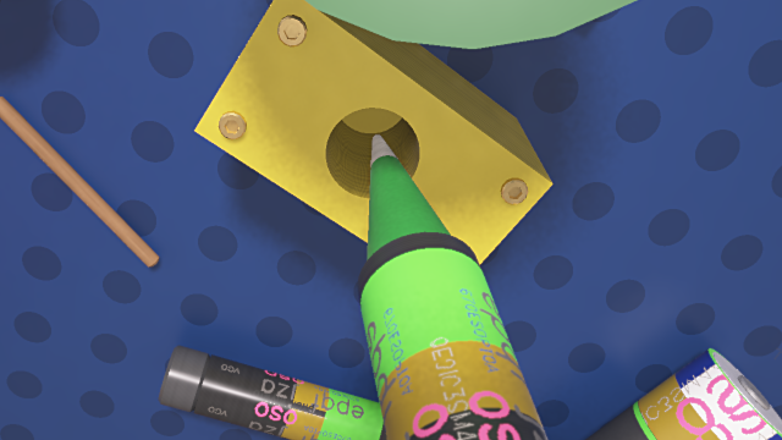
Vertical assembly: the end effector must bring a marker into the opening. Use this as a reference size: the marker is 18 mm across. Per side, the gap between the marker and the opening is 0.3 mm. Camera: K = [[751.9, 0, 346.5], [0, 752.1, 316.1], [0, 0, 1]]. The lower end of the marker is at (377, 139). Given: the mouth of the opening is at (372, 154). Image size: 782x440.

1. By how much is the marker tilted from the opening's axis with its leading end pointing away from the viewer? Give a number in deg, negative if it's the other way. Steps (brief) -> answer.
If it were straight, the marker would be seen about 19° from end-on
It's seen about 32° from end-on
Its tail end leans 32 - 19 = 13° away from the viewer, so its leading end points toward the viewer
Answer: -13

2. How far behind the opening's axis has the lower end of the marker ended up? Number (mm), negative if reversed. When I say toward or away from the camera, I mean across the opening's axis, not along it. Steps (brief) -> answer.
Leading end at (377, 139), opening at (372, 154)
Gap along the axis ≈ 8.4 mm
Pushed straight in, it lands at (376, 124)
Its miss has a component of 29.7 px toward the viewer
Scale that way ≈ 5.0 px/mm
Offset = 29.7 / 5.0 = 5.9 mm
Answer: -5.9

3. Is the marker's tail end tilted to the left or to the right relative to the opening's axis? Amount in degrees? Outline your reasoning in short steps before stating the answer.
Leading end at (377, 139)
50 mm back along its center line: (433, 331)
If it were straight, that would be at (382, 269)
The difference has a component of 50.6 px to the right
At about 7.65 px/mm, that's 50.6 / 7.65 = 6.6 mm
Its tail end leans asin(6.6 / 50) = 8° that way, so its leading end points to the left
Answer: Right, 8 degrees
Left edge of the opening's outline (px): (325, 156)
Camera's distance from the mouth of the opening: 15.1 cm
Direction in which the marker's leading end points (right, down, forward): [-0.12, -0.69, 0.71]
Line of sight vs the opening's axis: 20 degrees
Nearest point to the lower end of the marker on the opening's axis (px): (373, 170)
